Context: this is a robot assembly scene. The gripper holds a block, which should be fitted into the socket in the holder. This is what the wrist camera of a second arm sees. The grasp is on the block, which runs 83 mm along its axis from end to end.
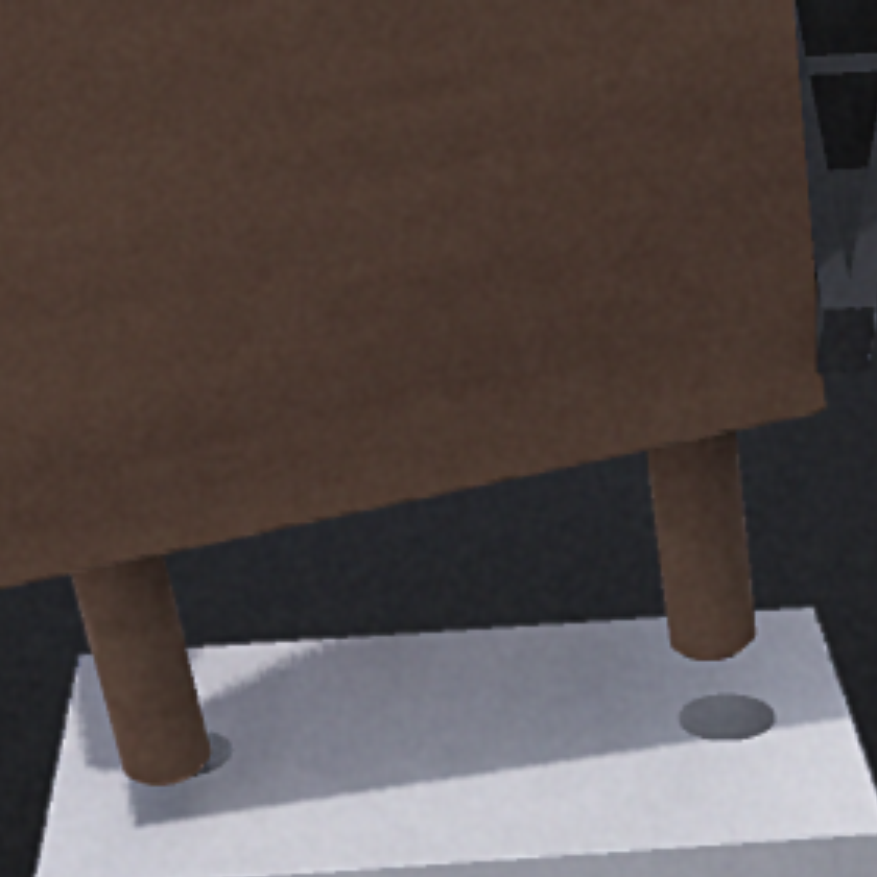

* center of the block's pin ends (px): x=445, y=706
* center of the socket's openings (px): x=456, y=735
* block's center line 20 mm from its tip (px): x=389, y=397
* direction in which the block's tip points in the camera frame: [0.13, 0.82, 0.55]

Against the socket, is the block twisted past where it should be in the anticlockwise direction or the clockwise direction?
anticlockwise

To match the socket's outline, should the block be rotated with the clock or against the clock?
with

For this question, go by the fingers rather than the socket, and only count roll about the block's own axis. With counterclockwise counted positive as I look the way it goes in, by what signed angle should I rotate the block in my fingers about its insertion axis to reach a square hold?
-9°

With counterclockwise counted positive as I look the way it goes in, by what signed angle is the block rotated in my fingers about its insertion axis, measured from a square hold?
9°

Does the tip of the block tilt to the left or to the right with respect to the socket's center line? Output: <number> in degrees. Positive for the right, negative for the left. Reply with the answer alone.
5

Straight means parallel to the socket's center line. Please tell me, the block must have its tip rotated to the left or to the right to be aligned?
To the left.

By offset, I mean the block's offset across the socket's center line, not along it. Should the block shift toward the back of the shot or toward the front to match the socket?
Toward the back
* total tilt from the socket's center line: 5°
